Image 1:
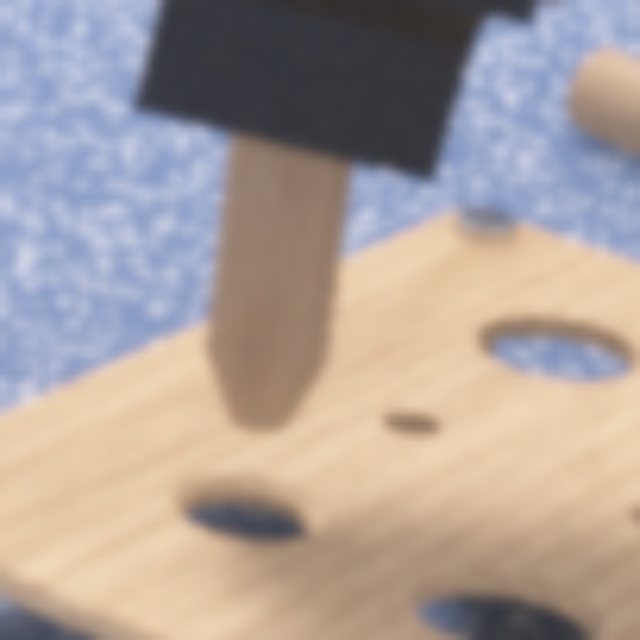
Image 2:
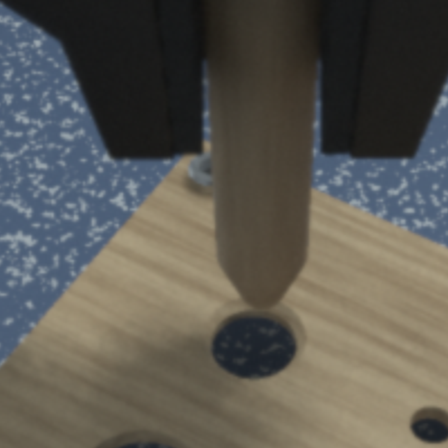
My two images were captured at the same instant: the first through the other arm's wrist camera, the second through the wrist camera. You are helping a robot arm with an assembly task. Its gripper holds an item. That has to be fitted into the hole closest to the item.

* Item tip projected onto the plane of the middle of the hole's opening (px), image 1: (248, 501)
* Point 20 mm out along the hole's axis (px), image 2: (251, 195)
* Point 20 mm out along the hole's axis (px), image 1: (278, 271)
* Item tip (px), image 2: (262, 292)
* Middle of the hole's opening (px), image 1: (249, 506)

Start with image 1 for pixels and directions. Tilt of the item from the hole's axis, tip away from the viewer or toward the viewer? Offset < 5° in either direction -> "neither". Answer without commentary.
neither
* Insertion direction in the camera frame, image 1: [-0.07, 0.91, 0.40]

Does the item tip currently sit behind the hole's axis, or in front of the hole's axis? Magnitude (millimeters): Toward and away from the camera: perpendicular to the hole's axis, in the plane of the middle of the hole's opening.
Behind, 1 mm
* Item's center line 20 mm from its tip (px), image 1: (287, 181)
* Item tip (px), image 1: (257, 421)
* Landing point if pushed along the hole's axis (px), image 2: (262, 336)
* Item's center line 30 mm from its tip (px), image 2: (261, 22)
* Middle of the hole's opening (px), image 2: (253, 337)
